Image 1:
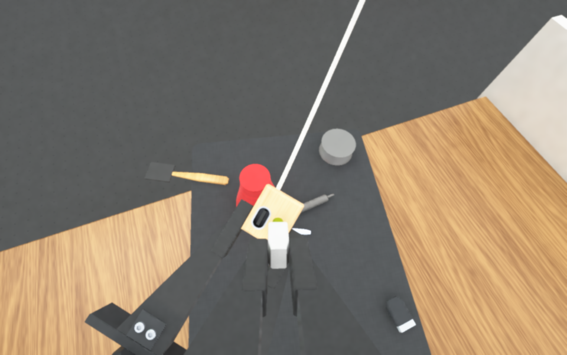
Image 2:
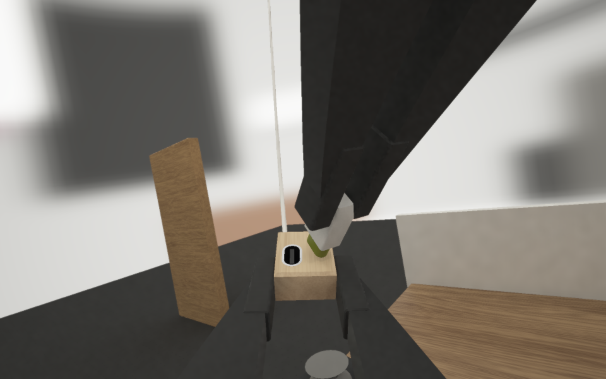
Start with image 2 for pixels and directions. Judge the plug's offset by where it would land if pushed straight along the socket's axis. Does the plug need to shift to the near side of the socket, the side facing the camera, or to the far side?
near

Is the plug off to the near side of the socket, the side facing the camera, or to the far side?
far

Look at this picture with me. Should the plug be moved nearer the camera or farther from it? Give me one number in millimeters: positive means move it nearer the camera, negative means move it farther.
+1.5 mm

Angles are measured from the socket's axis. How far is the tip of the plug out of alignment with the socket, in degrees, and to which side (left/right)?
14.0 degrees, left

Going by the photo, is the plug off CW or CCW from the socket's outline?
It's off 29.6° CCW.

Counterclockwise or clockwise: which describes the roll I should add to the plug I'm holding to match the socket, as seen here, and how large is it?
Clockwise, 29.6°.

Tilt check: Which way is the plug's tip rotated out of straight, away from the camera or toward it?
The tip is rotated 13.5° away from the camera.

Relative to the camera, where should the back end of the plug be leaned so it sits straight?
Away from the camera

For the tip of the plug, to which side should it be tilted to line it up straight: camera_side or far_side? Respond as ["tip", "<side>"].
["tip", "camera_side"]

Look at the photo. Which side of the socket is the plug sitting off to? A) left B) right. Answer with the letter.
B

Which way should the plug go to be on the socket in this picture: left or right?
left

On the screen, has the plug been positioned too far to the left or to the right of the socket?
It has been positioned too far to the right.
